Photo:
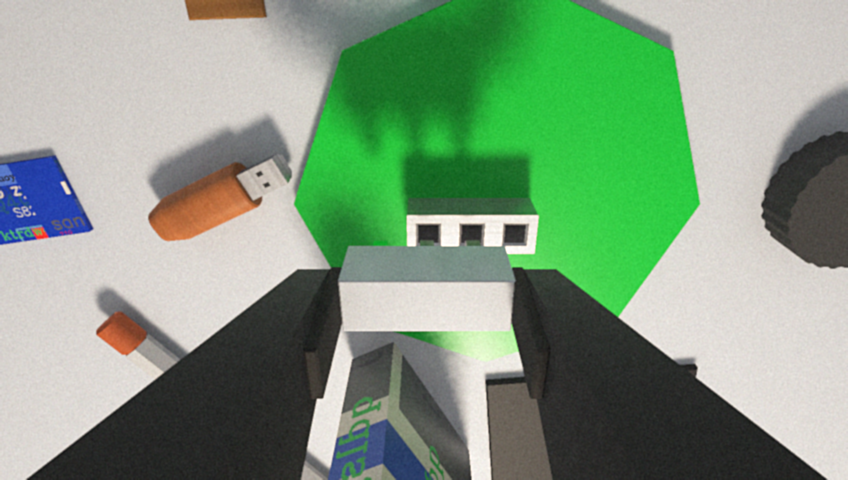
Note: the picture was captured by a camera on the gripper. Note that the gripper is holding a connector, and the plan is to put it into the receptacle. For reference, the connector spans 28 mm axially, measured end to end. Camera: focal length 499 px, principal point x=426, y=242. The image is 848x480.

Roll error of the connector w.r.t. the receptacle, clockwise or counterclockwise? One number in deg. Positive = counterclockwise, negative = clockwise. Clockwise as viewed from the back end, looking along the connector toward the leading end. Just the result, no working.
0
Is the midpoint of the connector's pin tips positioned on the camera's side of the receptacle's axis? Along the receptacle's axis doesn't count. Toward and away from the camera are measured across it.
yes
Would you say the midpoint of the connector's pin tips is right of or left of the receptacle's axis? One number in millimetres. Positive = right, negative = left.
-12
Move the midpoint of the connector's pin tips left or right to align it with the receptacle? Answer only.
right
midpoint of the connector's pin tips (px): x=426, y=246
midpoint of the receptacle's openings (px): x=471, y=234
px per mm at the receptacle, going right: 3.6
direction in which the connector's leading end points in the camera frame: [0.00, -0.46, 0.89]
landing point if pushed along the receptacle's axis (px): x=426, y=234
